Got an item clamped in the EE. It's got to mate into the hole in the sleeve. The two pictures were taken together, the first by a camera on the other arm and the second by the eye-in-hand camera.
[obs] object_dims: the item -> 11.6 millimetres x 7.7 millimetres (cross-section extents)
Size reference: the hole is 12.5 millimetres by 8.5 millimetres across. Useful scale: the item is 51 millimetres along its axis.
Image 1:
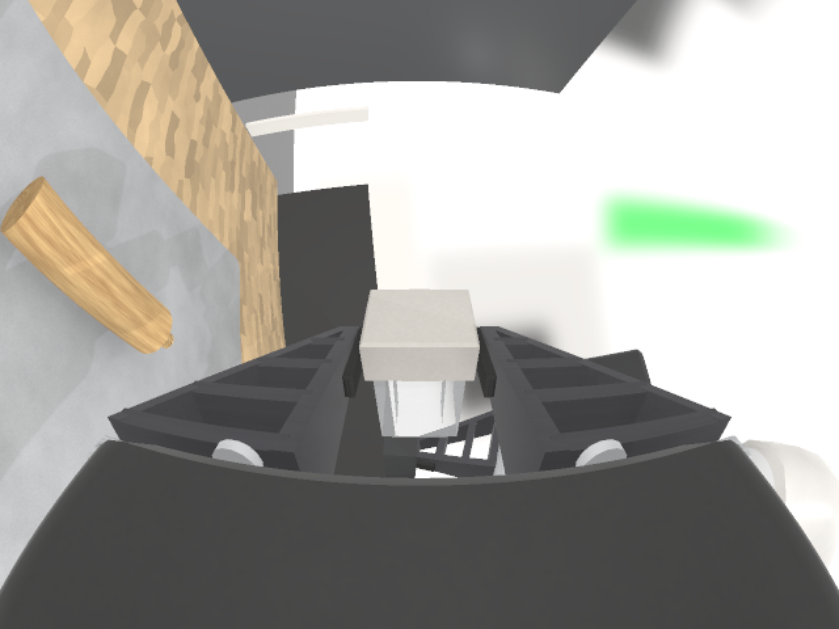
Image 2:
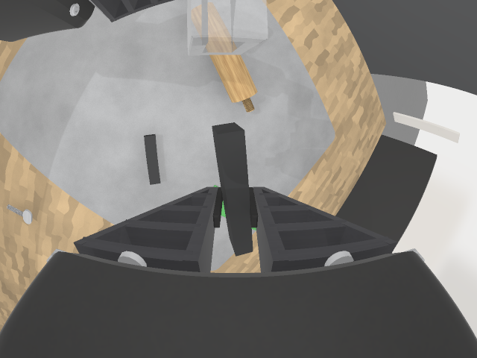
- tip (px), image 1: (400, 445)
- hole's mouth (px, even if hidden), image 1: (419, 413)
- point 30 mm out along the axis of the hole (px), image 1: (419, 460)
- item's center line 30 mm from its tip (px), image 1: (400, 474)
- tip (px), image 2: (226, 127)
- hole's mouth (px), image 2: (221, 47)
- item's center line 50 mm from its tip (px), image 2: (240, 242)
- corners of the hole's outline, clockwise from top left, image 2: (208, 41), (245, 42), (231, 52), (202, 52)
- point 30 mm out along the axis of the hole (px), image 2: (226, 157)
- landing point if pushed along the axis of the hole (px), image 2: (224, 52)
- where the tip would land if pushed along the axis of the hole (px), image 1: (397, 407)
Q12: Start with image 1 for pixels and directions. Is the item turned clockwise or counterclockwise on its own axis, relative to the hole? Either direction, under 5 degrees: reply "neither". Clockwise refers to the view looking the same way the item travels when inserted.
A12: neither
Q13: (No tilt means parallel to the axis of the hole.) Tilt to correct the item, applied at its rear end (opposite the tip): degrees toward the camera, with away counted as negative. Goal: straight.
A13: 5°
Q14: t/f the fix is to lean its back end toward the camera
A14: true
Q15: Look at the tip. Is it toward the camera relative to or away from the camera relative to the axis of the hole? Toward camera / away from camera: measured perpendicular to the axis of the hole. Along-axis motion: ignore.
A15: away
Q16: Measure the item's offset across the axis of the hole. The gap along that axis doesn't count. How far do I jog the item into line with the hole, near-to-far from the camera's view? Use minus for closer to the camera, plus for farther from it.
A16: -2.4 mm
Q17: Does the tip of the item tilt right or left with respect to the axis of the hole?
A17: right
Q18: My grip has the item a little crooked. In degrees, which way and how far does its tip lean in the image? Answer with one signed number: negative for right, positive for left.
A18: -2°
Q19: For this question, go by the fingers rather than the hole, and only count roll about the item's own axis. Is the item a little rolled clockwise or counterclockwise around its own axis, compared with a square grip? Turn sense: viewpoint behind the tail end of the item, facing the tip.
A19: clockwise
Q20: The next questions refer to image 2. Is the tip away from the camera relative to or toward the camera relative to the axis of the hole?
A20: away
